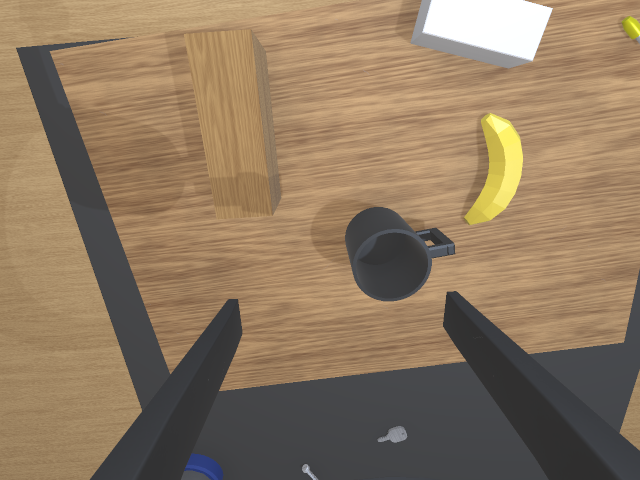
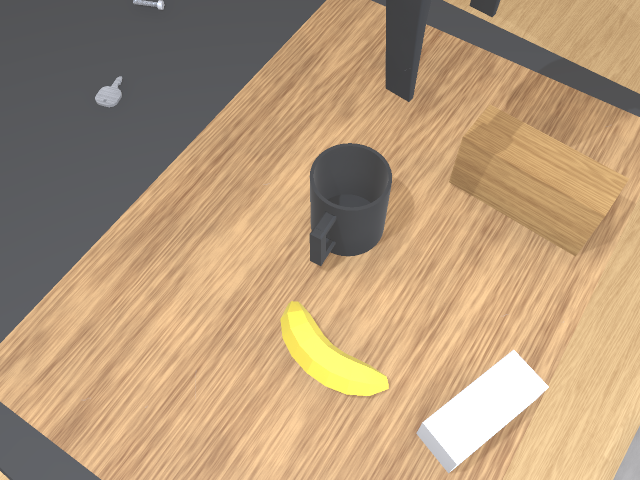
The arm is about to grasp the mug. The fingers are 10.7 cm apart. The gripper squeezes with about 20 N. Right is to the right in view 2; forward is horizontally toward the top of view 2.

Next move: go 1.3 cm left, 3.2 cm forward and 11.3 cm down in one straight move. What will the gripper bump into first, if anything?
Nothing
